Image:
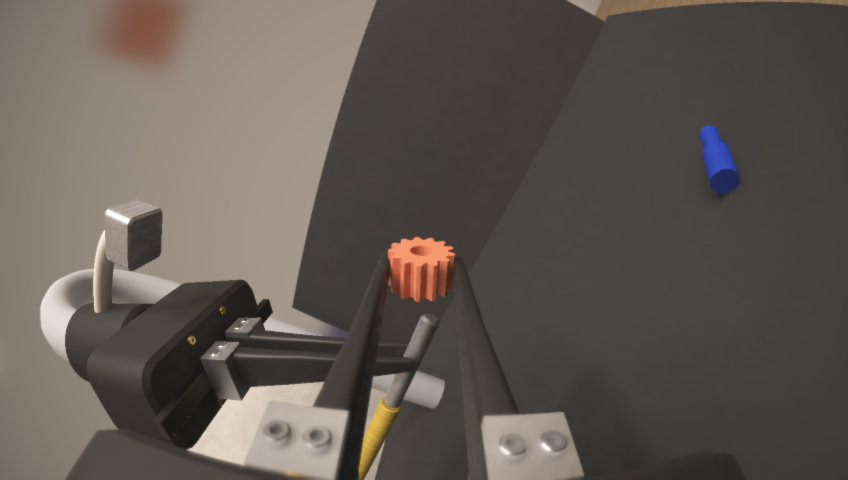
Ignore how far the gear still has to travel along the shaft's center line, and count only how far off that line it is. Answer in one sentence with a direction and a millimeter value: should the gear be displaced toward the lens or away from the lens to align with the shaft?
It should be displaced 5.8 mm away from the lens.

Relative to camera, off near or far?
Near

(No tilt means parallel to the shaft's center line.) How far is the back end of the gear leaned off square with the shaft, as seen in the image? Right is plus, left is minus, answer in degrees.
-17.2°

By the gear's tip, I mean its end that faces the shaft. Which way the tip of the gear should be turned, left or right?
It should be turned to the left.

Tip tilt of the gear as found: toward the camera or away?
As found, the tip is tilted 10.9° away from the camera.

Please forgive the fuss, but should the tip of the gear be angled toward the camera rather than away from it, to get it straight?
Yes

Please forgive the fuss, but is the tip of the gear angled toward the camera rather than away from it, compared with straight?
No

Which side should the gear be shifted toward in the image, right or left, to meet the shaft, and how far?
Right, 10.4 mm
